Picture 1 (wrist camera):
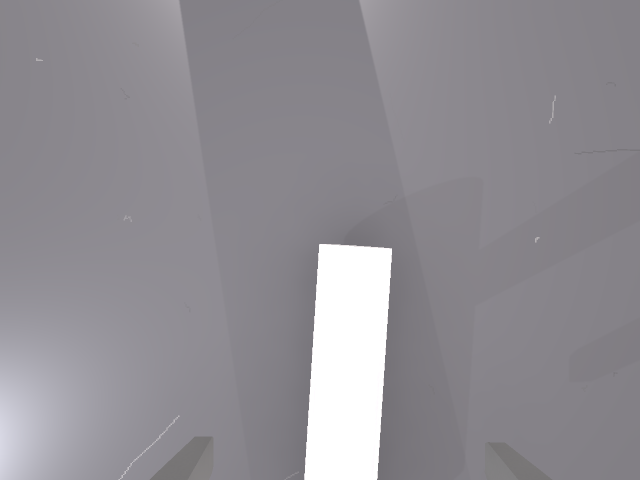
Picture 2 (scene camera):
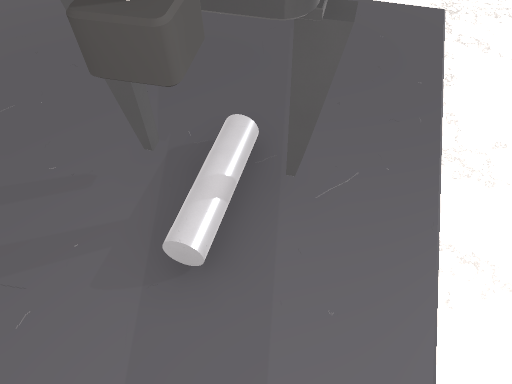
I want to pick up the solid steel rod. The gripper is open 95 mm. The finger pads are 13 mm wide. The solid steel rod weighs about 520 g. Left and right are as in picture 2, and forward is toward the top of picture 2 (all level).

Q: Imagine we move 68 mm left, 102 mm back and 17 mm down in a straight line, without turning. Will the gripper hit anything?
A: No
